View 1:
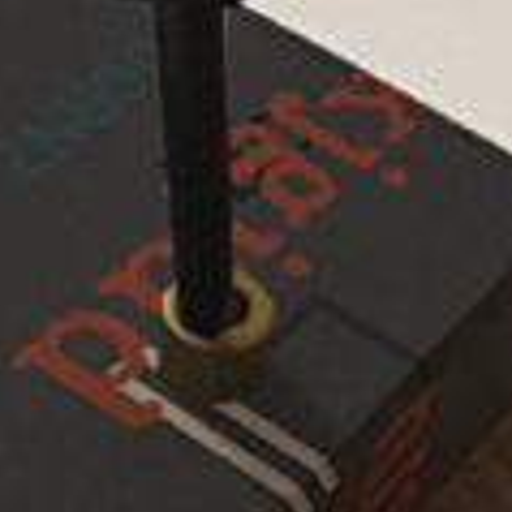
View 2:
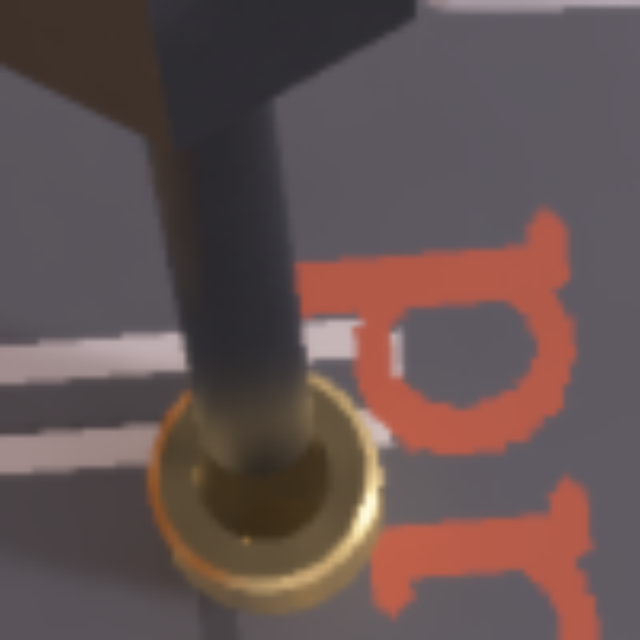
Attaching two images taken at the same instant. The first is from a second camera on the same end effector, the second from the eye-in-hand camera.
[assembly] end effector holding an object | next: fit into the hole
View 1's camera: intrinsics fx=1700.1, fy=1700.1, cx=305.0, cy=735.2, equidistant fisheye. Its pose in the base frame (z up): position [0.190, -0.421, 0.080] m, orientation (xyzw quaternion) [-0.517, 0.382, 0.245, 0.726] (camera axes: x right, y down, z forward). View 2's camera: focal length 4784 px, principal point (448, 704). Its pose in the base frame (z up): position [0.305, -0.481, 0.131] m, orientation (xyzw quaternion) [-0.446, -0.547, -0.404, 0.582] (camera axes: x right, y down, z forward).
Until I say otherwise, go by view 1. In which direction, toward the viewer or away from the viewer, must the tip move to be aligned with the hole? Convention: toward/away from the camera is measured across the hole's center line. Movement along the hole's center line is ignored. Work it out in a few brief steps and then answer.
Tip at (206, 313), hole at (219, 304)
Gap along the axis ≈ 0.6 mm
Pushed straight in, it lands at (205, 319)
Its miss has a component of 16.2 px toward the viewer
Scale that way ≈ 9.74 px/mm
Offset = 16.2 / 9.74 = 1.7 mm
So: away
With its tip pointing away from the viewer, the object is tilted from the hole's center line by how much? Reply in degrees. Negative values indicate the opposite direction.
+10
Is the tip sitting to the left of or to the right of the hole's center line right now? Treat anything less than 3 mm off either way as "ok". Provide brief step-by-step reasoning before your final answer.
Tip at (206, 313), hole at (219, 304)
Gap along the axis ≈ 0.6 mm
Pushed straight in, it lands at (205, 319)
Its miss has a component of 12.1 px to the left
Scale that way ≈ 13.36 px/mm
Offset = 12.1 / 13.36 = 0.9 mm
So: ok
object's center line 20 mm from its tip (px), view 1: (197, 147)
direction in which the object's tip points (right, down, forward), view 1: [-0.02, 0.32, 0.95]
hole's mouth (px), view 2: (263, 475)
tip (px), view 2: (256, 421)
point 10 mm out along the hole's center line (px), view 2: (251, 430)
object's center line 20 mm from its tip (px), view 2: (221, 199)
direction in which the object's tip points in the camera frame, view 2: [0.02, 0.31, 0.95]
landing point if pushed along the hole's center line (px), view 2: (257, 424)
